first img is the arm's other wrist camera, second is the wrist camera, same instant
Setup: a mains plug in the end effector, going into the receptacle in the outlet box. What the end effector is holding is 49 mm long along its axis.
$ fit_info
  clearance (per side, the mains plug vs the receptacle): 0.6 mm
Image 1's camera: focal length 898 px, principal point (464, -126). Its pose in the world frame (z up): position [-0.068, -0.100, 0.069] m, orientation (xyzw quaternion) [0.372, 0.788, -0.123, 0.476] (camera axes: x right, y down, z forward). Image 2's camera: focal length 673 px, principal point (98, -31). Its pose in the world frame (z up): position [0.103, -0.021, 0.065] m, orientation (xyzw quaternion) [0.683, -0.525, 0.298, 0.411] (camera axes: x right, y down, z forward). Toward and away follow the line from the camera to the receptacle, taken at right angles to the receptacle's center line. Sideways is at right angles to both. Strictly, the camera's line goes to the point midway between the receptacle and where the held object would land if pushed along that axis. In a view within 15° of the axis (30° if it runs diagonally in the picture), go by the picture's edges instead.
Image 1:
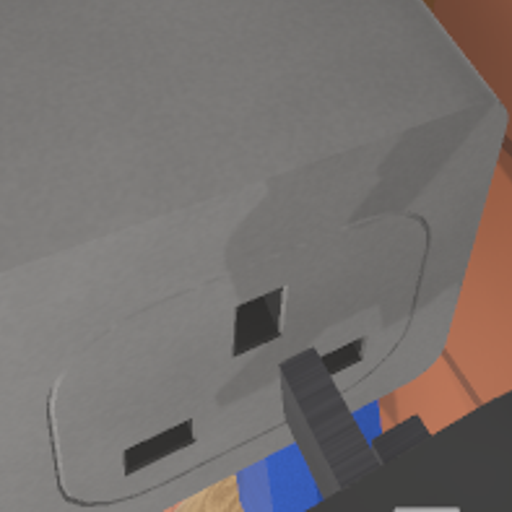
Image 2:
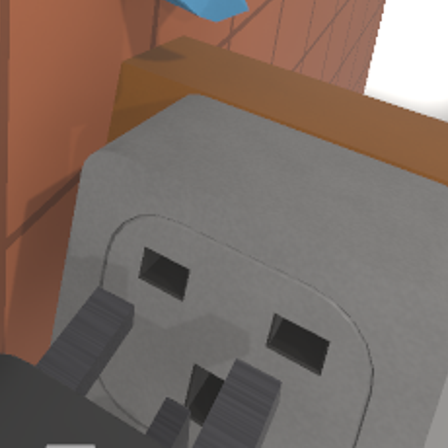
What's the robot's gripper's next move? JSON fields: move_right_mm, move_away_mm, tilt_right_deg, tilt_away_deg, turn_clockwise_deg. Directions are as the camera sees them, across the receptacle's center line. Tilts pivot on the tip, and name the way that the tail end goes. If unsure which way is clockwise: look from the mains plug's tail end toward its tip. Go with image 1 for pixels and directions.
{"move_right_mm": -1.6, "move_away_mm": -1.1, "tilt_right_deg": -3, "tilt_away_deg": 14, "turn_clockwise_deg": 3}
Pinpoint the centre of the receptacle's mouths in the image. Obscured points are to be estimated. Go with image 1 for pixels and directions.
(257, 358)
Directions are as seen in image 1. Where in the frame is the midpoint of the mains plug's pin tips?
(302, 427)
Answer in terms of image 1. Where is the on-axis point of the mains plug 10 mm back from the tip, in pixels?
(341, 506)
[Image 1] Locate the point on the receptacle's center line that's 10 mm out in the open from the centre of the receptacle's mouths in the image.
(290, 441)
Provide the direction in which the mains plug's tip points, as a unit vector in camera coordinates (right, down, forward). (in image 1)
[-0.54, -0.32, 0.78]
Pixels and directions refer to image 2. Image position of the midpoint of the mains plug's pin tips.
(180, 384)
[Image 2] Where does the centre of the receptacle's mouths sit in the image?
(214, 359)
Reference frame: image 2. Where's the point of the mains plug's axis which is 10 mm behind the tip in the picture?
(148, 444)
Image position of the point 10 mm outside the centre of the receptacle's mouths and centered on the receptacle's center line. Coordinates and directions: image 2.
(188, 399)
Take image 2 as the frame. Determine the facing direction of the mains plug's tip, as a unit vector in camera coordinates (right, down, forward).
[0.54, -0.32, 0.78]
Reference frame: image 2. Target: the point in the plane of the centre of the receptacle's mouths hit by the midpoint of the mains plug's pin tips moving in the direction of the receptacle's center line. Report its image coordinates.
(204, 349)
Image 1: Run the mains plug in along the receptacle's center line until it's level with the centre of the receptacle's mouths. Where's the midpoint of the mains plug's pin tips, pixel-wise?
(271, 354)
